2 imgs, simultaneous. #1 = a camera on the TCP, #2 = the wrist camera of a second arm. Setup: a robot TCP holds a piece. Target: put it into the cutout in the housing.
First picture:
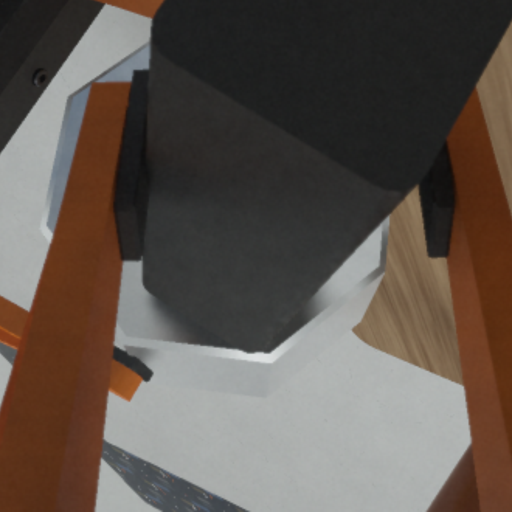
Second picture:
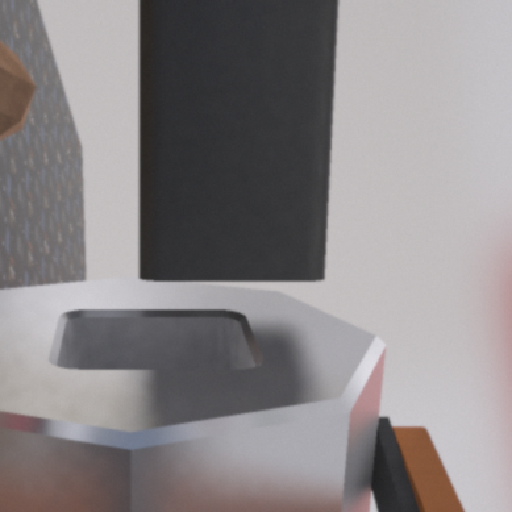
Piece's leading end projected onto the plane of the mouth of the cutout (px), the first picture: [233, 269]
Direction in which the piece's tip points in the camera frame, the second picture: [0.00, 0.97, 0.26]
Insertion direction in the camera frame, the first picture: [-0.03, 0.41, 0.91]
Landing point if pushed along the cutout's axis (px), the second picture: [224, 314]

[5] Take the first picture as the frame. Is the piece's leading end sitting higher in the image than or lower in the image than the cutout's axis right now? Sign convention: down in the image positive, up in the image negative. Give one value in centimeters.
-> 1.52

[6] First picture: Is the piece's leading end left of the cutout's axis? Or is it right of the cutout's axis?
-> Right

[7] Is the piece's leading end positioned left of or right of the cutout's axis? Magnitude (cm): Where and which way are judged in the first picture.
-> Right, 0.46 cm
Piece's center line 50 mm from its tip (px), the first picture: [261, 197]
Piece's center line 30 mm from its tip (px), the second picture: [231, 60]
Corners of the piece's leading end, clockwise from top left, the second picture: [140, 258], [300, 259], [328, 281], [138, 281]
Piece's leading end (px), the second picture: [226, 269]

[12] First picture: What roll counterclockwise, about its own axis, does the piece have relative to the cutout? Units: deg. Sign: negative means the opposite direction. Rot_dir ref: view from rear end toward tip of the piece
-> -1

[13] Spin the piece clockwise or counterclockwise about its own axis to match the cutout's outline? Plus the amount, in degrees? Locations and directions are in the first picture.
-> Counterclockwise, 1 degree

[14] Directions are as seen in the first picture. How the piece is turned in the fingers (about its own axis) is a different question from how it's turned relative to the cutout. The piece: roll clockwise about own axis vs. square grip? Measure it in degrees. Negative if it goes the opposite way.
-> 31
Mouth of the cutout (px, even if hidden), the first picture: [211, 192]

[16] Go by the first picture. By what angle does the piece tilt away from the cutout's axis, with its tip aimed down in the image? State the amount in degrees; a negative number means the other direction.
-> -3

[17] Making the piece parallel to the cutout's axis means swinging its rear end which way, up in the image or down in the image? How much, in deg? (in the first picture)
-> Up, 3 degrees
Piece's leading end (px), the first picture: [233, 260]
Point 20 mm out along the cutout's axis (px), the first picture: [208, 160]
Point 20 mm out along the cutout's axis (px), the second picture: [155, 195]

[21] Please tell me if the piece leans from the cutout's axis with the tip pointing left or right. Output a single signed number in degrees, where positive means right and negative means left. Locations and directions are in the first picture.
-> -5

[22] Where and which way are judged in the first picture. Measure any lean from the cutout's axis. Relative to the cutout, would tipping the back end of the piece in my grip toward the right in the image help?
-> No
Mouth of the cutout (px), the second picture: [154, 336]

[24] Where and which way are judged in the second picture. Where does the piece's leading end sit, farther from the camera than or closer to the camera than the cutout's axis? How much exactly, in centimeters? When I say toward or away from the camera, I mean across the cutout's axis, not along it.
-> Farther, 1.21 cm
